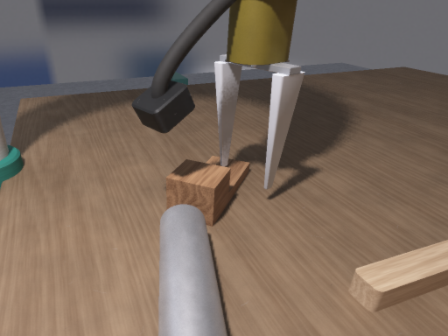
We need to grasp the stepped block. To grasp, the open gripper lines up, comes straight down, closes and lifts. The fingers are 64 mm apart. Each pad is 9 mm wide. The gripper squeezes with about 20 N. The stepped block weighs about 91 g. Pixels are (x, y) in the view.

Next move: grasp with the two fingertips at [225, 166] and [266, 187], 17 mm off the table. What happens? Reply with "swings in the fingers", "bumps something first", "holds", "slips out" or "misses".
misses
